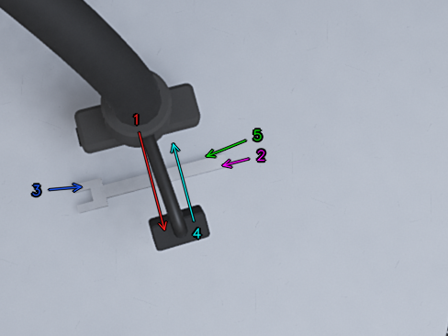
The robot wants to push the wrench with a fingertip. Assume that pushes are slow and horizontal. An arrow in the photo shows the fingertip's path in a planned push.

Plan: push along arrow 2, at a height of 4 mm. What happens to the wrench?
It slides along with almost no turn.
